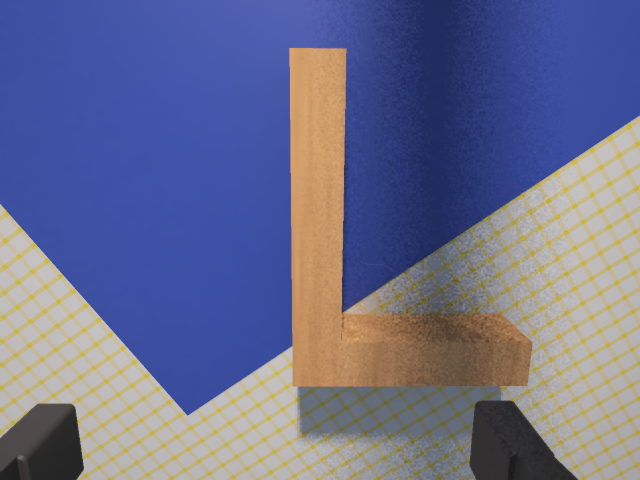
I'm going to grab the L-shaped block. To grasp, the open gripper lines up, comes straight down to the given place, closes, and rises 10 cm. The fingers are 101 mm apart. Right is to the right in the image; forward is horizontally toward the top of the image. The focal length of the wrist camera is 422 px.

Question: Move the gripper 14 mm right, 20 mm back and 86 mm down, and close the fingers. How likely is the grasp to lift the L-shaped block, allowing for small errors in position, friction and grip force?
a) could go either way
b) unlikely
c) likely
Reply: b
